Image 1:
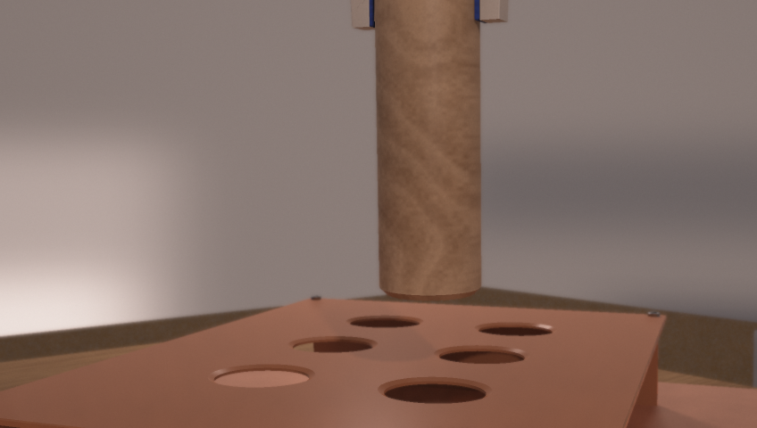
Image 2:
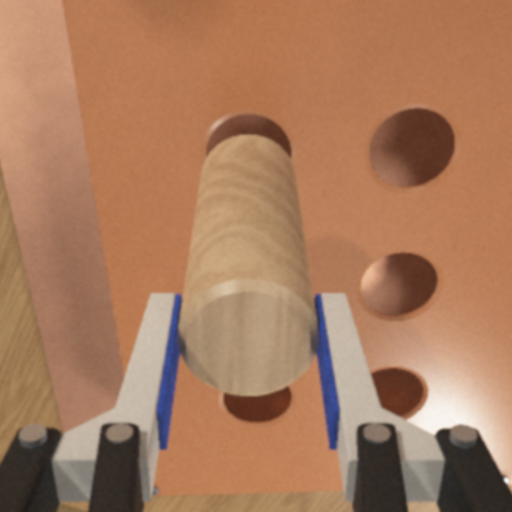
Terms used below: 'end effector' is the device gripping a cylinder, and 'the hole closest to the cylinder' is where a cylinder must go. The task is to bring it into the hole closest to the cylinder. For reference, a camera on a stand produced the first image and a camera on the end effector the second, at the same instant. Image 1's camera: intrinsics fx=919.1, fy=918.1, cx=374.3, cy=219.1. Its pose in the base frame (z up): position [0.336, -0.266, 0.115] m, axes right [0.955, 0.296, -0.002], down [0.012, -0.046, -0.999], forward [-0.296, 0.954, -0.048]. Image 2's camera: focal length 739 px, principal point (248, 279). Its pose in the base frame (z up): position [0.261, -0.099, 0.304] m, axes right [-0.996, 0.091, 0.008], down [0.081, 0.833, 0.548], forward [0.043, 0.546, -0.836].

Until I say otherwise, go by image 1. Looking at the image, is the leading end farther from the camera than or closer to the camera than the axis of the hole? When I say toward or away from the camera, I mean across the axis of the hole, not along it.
closer
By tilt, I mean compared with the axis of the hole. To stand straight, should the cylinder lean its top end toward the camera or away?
away
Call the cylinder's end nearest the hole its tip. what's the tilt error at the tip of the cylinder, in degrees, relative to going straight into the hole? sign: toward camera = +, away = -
-3.4°
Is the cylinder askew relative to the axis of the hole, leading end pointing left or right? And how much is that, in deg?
0.7° right
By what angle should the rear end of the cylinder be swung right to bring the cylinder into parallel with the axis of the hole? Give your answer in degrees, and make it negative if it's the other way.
0.7
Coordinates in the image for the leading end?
(430, 292)
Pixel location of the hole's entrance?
(434, 389)
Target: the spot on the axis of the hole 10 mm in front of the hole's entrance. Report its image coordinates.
(434, 358)
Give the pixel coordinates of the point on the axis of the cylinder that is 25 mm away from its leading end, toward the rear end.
(429, 211)
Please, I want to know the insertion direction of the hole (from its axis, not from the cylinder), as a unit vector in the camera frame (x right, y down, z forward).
[0.00, 1.00, 0.05]
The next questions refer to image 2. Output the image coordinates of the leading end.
(248, 178)
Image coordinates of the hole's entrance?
(248, 156)
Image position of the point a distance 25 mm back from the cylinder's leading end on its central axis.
(248, 209)
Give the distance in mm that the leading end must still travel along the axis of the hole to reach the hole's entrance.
32 mm
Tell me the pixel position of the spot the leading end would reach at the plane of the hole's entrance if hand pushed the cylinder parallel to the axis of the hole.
(247, 140)
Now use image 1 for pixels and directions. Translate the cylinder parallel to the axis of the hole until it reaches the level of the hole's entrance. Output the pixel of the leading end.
(430, 393)
